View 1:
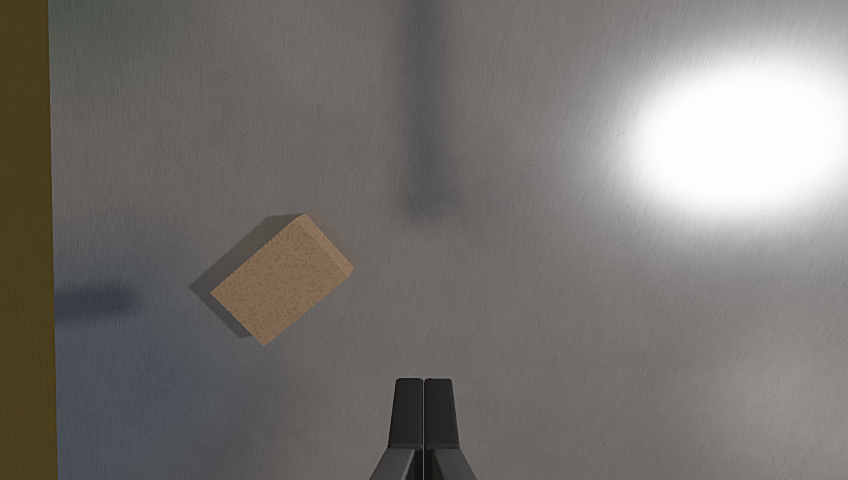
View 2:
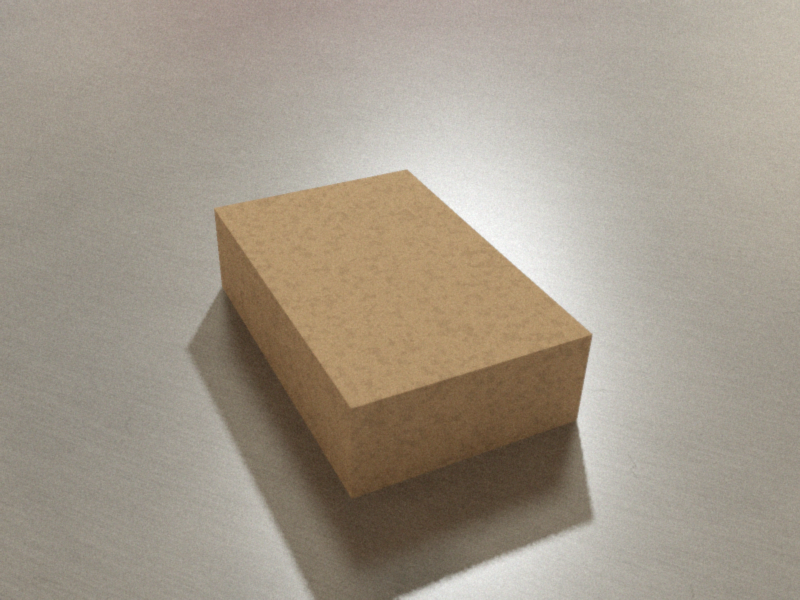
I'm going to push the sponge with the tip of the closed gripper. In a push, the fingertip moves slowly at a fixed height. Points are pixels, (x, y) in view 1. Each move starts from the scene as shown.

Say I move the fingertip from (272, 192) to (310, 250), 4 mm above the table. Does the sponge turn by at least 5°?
Yes

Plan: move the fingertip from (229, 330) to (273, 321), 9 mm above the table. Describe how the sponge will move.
It slides, and turns counterclockwise by about 15° (seen from above).

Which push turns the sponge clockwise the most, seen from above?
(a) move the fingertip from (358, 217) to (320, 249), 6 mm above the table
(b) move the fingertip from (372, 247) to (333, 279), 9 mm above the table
(b)

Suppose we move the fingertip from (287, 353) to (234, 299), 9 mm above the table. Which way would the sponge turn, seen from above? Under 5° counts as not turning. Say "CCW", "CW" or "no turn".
CW

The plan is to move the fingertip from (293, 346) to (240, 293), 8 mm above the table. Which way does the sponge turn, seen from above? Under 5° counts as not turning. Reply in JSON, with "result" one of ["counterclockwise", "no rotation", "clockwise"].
{"result": "clockwise"}

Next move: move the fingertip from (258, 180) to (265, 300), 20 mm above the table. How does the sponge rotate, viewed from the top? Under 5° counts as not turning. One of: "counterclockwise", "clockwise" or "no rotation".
counterclockwise
